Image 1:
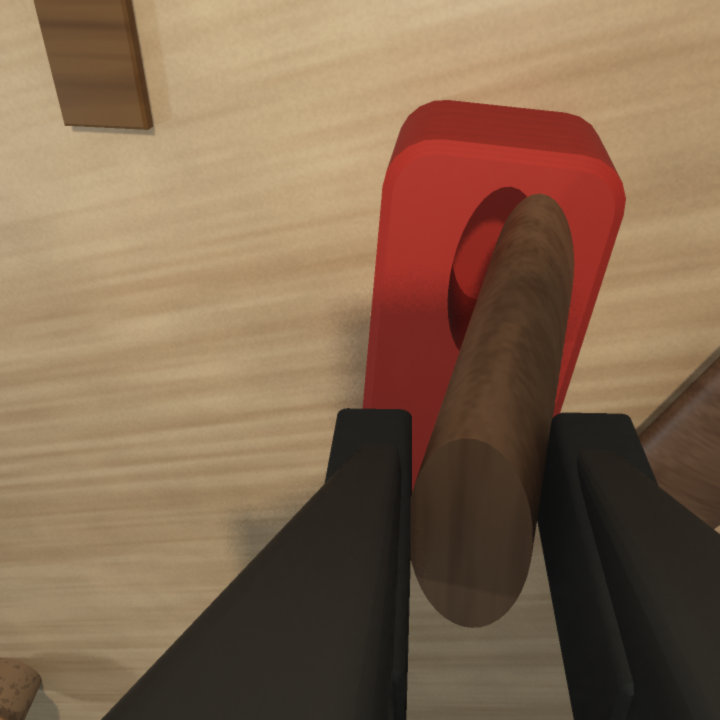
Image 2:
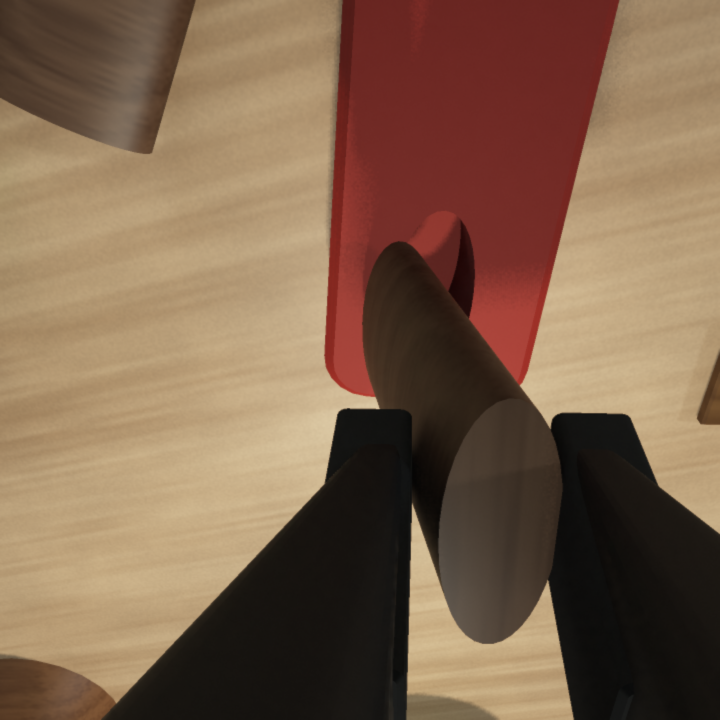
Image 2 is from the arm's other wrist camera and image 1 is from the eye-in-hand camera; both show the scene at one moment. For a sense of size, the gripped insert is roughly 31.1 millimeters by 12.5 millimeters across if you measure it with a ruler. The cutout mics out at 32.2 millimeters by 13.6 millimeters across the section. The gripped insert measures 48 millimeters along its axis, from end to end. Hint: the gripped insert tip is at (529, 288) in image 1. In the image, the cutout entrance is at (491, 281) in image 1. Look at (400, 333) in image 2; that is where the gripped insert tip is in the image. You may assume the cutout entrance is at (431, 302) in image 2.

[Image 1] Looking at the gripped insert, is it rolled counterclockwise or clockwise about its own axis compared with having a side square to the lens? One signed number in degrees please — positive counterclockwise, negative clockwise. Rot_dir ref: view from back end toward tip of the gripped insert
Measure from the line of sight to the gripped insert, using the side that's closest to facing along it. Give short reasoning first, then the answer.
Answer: Across its tip, its midline runs from (489, 283) to (571, 293)
Square to the camera, that would run from (489, 280) to (570, 296)
So it's rolled about 6° counterclockwise
Answer: 6

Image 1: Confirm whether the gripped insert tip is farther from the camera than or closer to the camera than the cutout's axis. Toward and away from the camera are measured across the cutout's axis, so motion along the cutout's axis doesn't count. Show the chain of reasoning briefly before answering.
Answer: Image 1: tip at (529, 288), cutout at (491, 281)
Image 2: tip at (400, 333), cutout at (431, 302)
Let g be the gap along the axis, d the offset away from image 1's camera, and s the offset to the right in image 1
s ≈ 5.8 mm
In image 1 it looks 1.4 mm out along the axis: 0.47 g + 0.88 d - 0.05 s = 1.4
In image 2 it looks 4.1 mm out along the axis: 0.46 g - 0.89 d = 4.1
Solving: g = 6.2 mm, d = -1.4 mm
Answer: closer

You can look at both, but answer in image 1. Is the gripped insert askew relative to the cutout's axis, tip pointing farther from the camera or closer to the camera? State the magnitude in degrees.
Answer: 3° closer

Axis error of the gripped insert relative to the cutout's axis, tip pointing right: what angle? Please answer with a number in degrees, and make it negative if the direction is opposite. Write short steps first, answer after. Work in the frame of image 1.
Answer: Tip at (529, 288)
30 mm back along its center line: (497, 422)
If it were straight, that would be at (545, 412)
The difference has a component of 49.3 px left
At about 8.71 px/mm, that's 49.3 / 8.71 = 5.7 mm
Its back end leans asin(5.7 / 30) = 11° that way, so its tip points right
Answer: 11

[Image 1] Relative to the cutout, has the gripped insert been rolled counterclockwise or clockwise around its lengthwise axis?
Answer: counterclockwise
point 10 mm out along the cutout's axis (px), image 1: (492, 312)
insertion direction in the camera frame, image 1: [0.15, -0.57, 0.81]
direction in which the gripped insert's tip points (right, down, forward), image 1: [0.32, -0.62, 0.72]
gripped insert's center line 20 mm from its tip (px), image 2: (430, 394)
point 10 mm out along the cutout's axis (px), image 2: (436, 332)
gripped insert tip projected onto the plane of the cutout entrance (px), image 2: (399, 315)
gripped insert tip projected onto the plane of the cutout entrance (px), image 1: (527, 269)
